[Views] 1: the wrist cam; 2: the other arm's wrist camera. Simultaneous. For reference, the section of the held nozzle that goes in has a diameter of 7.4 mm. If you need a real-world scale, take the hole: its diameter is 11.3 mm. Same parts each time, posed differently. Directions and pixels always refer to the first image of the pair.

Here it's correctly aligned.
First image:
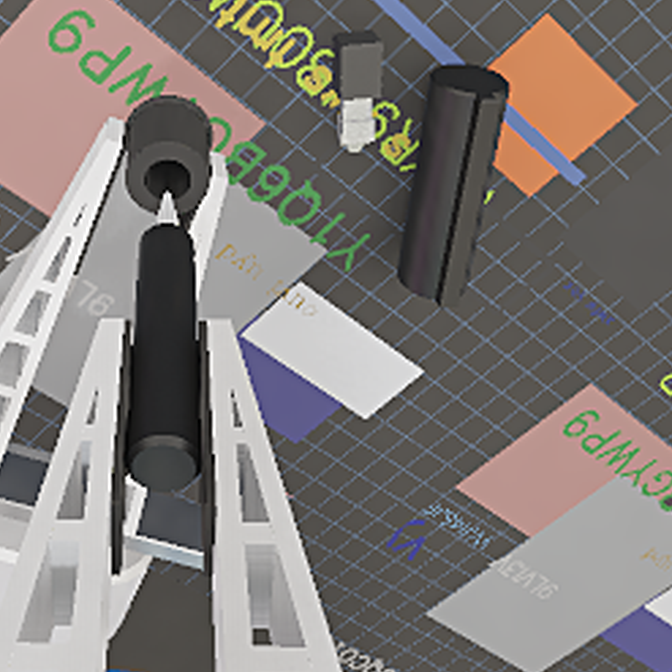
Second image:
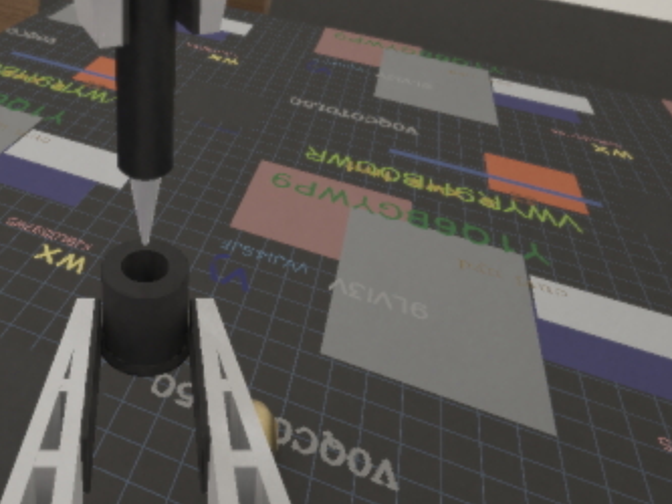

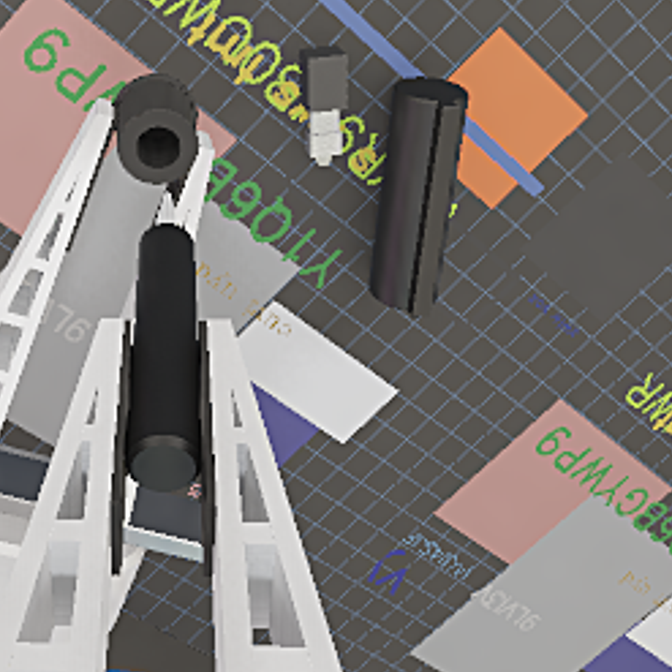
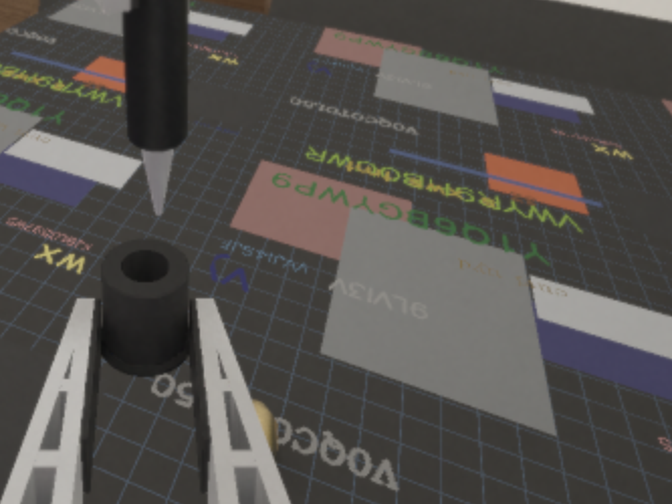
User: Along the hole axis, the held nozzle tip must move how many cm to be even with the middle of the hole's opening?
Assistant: 1.75 cm

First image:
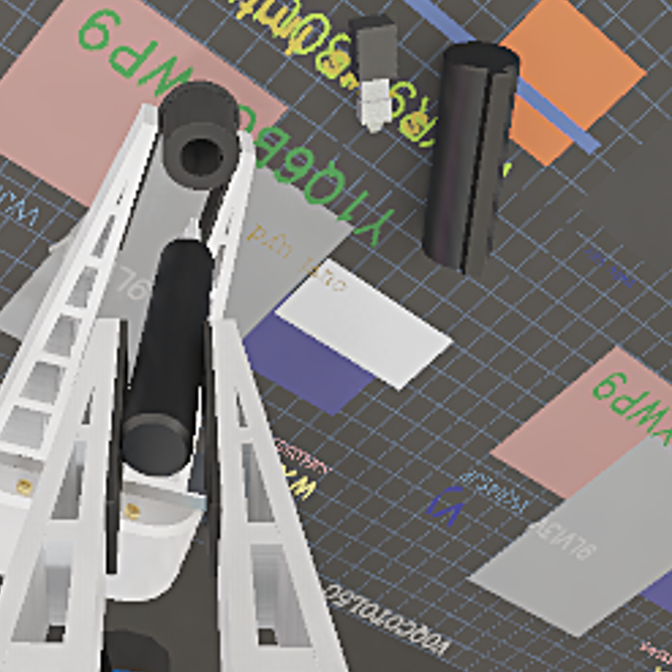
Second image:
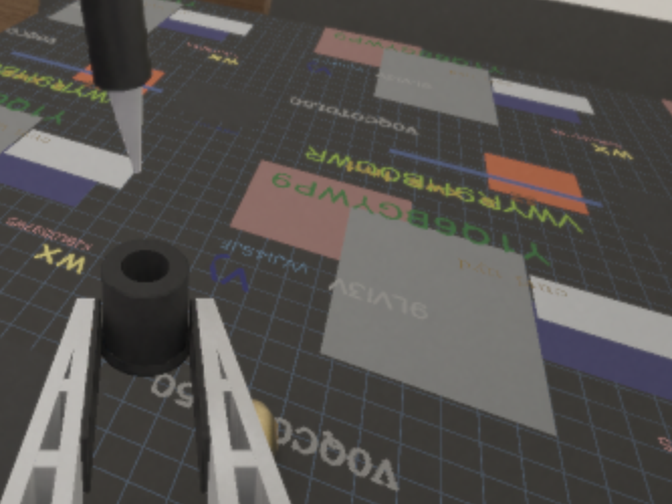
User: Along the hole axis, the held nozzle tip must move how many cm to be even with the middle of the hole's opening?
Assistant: 2.72 cm
